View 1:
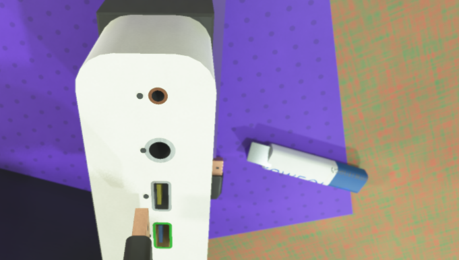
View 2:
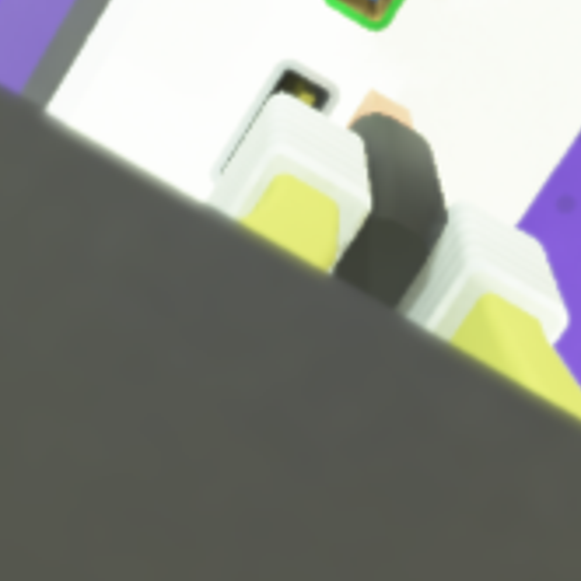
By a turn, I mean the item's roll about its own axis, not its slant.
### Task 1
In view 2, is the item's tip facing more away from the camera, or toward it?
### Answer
away

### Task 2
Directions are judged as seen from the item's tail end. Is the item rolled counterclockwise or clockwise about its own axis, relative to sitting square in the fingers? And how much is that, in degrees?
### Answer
0 degrees

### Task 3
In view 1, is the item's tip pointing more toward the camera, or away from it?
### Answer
away

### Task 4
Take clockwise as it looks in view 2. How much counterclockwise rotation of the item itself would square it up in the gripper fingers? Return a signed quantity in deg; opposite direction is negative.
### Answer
0
